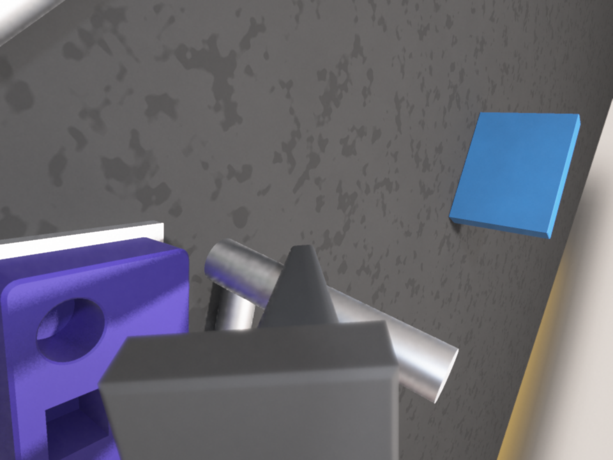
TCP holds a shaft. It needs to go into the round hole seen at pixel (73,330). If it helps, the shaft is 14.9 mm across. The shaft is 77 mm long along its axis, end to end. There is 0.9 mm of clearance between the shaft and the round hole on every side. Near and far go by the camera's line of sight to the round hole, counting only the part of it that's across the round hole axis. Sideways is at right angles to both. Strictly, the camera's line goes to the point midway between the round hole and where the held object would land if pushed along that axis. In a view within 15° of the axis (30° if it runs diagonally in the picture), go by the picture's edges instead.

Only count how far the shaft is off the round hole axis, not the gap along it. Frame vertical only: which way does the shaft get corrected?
Toward the bottom
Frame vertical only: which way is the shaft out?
Toward the top
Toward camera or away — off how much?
32 mm away from the camera.
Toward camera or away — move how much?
32 mm toward the camera.
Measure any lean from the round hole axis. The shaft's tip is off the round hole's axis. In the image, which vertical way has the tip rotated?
Up
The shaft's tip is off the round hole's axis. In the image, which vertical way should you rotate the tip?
Down
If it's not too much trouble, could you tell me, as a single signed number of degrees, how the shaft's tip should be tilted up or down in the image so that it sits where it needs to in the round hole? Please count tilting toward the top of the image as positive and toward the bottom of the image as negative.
-5°
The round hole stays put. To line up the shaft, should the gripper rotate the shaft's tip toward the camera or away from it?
Rotate the tip 14° away from the camera.
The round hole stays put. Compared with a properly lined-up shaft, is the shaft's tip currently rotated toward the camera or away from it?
The tip is rotated 14° toward the camera.
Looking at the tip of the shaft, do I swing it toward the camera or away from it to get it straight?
Away
